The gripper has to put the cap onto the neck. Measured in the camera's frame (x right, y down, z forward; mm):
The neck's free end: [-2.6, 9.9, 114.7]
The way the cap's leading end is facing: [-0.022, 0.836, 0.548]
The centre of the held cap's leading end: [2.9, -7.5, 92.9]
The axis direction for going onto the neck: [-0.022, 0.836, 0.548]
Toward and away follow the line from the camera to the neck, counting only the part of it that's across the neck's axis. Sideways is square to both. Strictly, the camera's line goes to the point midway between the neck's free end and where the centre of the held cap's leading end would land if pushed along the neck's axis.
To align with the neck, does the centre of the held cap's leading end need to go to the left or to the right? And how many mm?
Left, 5.1 mm

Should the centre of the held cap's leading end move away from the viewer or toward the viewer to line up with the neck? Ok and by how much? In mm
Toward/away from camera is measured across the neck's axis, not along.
Away, 8.6 mm

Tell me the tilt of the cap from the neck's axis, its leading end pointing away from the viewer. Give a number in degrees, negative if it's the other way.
0
